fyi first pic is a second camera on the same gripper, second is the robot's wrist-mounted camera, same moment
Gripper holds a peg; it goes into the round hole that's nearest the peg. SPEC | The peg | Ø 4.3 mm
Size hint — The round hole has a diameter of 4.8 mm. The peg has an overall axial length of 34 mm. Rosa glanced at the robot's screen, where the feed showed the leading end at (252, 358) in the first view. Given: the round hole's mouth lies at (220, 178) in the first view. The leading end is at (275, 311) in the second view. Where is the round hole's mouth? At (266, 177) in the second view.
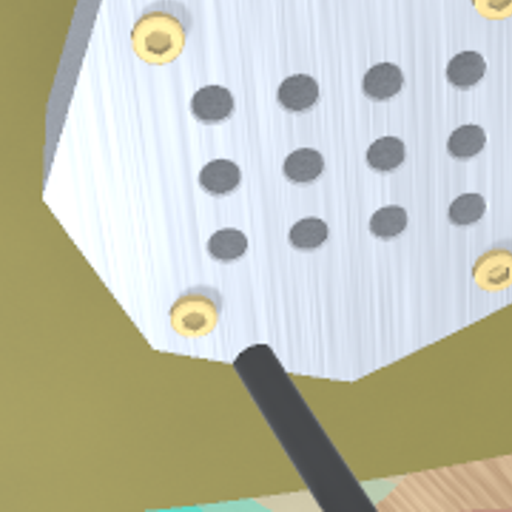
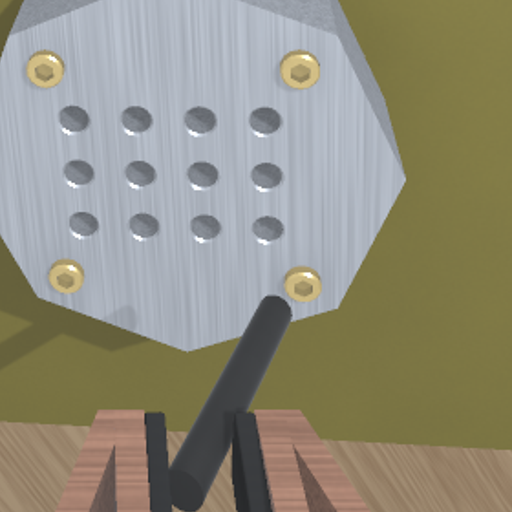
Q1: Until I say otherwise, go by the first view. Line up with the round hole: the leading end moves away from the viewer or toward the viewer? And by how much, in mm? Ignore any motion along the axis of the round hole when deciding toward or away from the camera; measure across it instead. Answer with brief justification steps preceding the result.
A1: The first view: leading end at (252, 358), round hole at (220, 178)
The second view: leading end at (275, 311), round hole at (266, 177)
Let g be the gap along the axis, d the offset away from the first view's camera, and s the offset to the right in the first view
s ≈ -0.3 mm
In the first view it looks 18.8 mm out along the axis: 0.54 g + 0.84 d = 18.8
In the second view it looks 16.3 mm out along the axis: 0.6 g - 0.8 d + 0.03 s = 16.3
Solving: g = 30.7 mm, d = 2.6 mm
Answer: 2.6 mm toward
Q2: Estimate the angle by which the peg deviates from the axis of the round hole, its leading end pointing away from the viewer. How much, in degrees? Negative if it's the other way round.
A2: -14
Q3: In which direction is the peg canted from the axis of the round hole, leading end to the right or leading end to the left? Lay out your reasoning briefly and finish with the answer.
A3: Leading end at (252, 358)
10 mm back along its center line: (297, 429)
If it were straight, that would be at (265, 423)
The difference has a component of 30.5 px to the right
At about 10.52 px/mm, that's 30.5 / 10.52 = 2.9 mm
Its back end leans asin(2.9 / 10) = 17° that way, so its leading end points to the left
Answer: Left
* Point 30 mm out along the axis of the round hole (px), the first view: (250, 332)
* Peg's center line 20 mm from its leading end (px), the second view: (226, 406)
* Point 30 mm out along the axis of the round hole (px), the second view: (274, 321)
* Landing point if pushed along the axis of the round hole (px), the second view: (267, 163)
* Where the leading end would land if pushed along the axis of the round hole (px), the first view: (221, 196)
